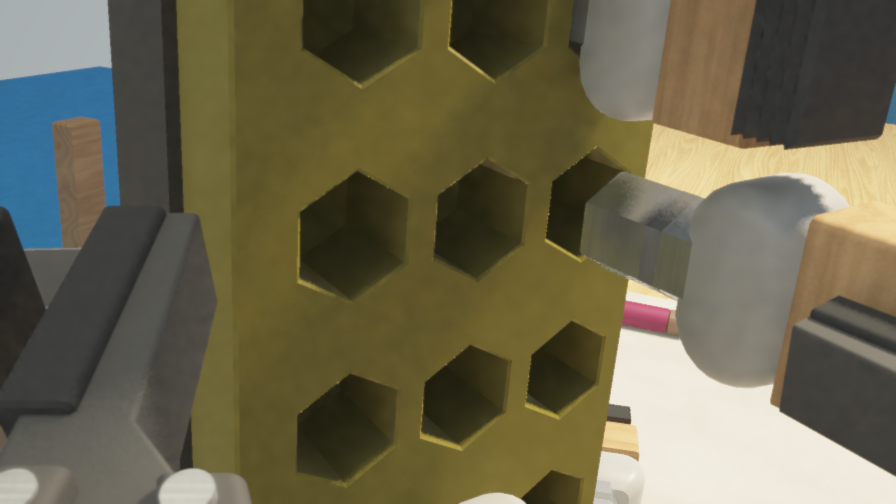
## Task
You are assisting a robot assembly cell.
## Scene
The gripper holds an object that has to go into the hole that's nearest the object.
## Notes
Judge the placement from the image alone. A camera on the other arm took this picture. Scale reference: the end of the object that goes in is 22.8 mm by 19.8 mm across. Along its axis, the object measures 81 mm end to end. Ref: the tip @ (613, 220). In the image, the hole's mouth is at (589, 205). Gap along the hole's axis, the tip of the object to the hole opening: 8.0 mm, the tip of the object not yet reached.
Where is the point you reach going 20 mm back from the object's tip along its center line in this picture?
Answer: (687, 249)
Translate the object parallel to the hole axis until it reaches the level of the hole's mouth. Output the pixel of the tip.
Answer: (588, 209)
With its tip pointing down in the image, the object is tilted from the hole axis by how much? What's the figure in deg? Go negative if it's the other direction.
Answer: 1.3
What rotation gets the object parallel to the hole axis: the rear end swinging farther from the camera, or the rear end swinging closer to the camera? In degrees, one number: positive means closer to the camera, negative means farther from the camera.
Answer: 2.9
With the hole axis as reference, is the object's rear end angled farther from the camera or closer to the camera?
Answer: farther
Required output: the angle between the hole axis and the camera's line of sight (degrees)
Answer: 47.0
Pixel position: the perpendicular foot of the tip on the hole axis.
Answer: (614, 216)
